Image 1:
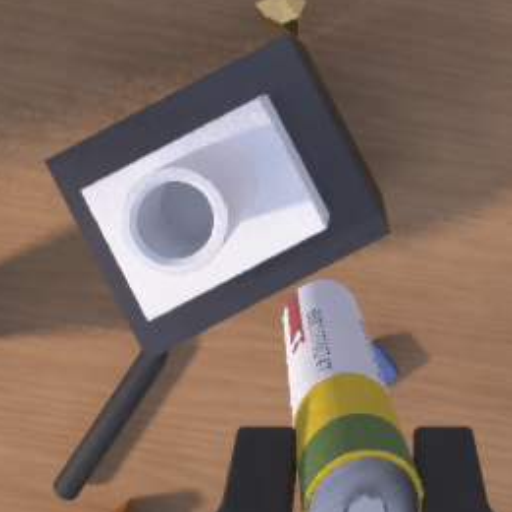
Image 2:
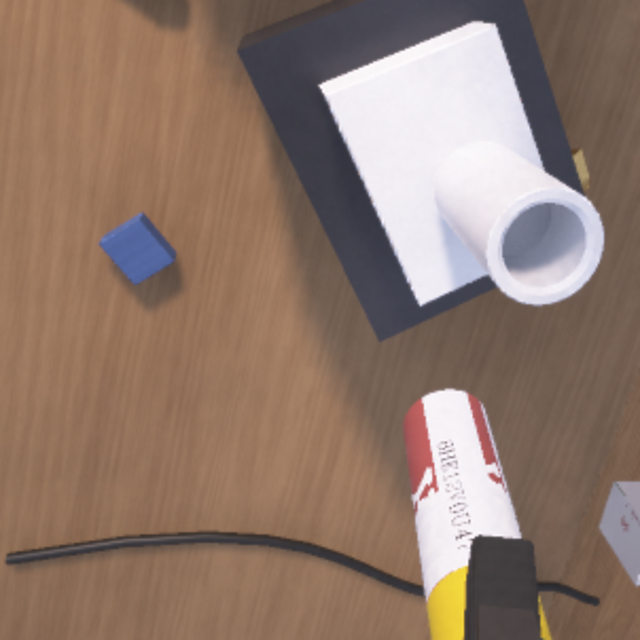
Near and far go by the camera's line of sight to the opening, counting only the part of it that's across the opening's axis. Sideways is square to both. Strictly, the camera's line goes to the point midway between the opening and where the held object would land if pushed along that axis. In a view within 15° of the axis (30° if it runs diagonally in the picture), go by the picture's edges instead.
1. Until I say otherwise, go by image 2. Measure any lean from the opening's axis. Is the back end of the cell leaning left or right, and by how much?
Left, 8.6°
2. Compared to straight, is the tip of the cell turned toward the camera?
Yes
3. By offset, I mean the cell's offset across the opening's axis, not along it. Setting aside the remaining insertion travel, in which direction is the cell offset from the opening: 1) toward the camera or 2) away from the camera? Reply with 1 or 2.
2
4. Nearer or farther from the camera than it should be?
farther
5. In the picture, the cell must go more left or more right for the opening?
More right
